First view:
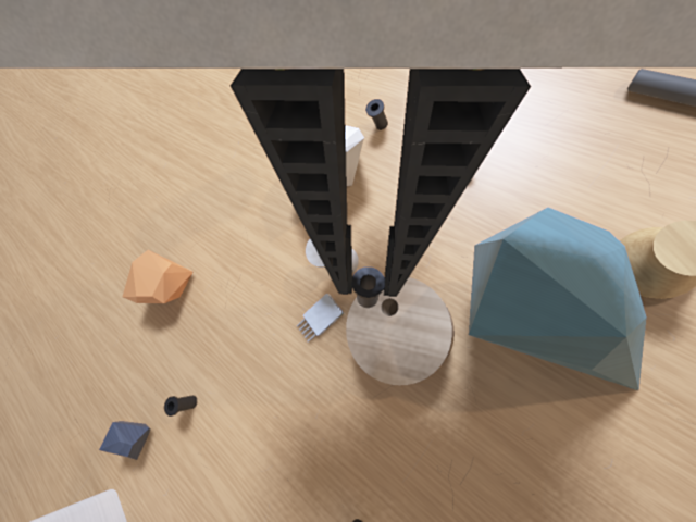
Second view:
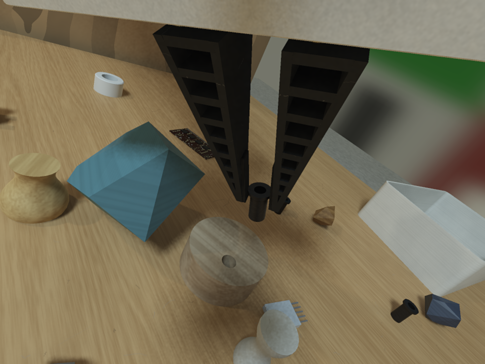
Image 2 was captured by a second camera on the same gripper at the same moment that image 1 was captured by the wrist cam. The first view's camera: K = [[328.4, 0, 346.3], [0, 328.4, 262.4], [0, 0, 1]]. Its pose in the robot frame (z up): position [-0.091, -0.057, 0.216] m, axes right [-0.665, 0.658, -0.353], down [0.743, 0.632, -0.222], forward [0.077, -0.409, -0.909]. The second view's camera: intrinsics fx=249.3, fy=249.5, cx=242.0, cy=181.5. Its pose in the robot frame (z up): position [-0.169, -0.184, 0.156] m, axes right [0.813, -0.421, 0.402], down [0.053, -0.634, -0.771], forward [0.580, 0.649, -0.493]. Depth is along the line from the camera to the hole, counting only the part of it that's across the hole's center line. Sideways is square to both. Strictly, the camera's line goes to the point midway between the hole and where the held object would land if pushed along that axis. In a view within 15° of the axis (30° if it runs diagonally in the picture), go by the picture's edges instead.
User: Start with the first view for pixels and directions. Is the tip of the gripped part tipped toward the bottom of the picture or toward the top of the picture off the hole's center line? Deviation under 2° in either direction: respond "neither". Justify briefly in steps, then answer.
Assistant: Tip at (367, 297)
20 mm back along its center line: (368, 282)
If it were straight, that would be at (353, 291)
The difference has a component of 9.1 px toward the top of the picture
At about 2.4 px/mm, that's 9.1 / 2.4 = 3.8 mm
Its rear end leans asin(3.8 / 20) = 11° that way, so its tip points toward the bottom of the picture
Final answer: Down
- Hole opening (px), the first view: (389, 307)
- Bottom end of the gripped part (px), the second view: (256, 215)
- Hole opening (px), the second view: (229, 261)
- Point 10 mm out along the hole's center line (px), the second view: (234, 252)
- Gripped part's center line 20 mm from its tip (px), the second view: (260, 190)
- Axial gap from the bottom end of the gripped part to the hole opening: 44.6 mm
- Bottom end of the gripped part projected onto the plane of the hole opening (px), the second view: (228, 261)
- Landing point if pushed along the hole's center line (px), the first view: (389, 307)
